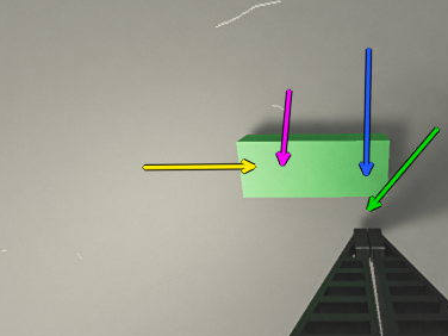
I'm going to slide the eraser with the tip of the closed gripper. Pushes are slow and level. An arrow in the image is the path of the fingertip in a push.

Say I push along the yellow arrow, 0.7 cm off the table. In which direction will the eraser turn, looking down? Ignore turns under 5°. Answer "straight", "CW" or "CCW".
straight
